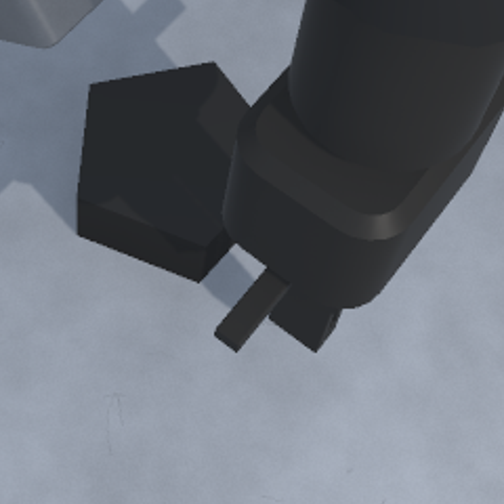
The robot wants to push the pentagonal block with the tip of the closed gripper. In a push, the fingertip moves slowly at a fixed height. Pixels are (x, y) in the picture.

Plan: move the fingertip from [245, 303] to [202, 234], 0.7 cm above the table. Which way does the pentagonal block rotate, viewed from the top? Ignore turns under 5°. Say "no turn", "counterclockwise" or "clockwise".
no turn
